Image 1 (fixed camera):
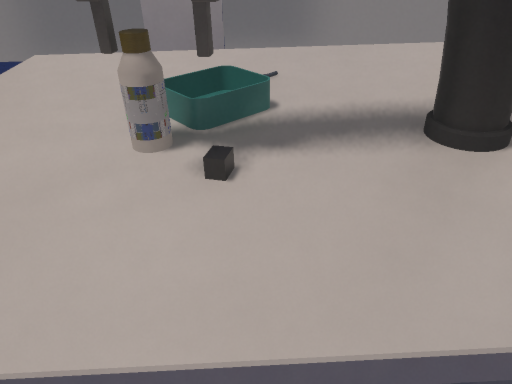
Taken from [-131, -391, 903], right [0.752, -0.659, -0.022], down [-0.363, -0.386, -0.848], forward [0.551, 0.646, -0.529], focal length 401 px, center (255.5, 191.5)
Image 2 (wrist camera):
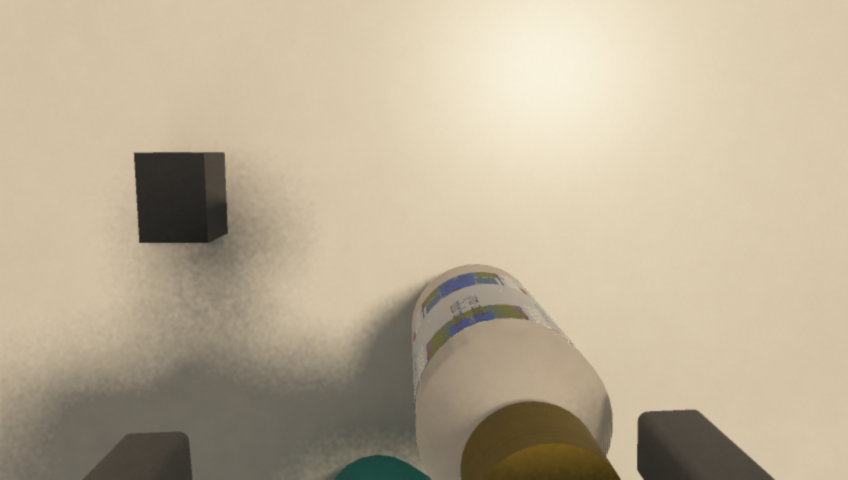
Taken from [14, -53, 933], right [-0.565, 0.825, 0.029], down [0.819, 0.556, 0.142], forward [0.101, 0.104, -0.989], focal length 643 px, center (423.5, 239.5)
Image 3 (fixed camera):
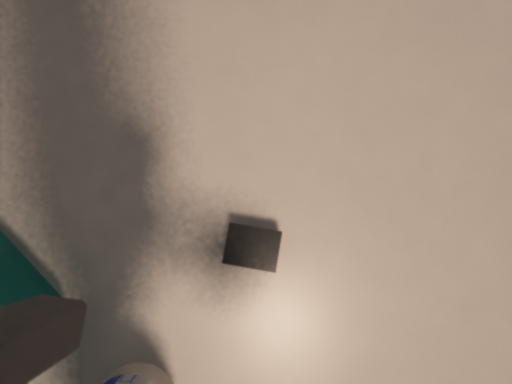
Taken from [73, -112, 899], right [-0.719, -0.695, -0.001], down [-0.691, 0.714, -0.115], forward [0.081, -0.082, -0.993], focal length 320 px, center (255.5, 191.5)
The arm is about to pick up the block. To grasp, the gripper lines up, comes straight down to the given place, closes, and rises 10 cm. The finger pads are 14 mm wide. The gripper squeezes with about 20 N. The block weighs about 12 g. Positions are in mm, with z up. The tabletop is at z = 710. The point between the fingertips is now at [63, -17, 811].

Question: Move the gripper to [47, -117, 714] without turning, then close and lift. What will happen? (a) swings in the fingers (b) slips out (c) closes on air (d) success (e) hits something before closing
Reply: c

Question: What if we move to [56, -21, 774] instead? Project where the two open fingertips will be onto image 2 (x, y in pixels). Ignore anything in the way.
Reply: [243, 361] and [589, 347]

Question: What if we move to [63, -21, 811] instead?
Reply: [174, 450] and [618, 430]

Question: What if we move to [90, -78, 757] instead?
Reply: [16, 327] and [337, 315]

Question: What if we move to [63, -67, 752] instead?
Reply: [108, 268] and [423, 256]

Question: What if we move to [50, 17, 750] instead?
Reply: [382, 386] and [678, 373]

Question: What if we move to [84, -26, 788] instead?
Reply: [145, 465] and [518, 448]
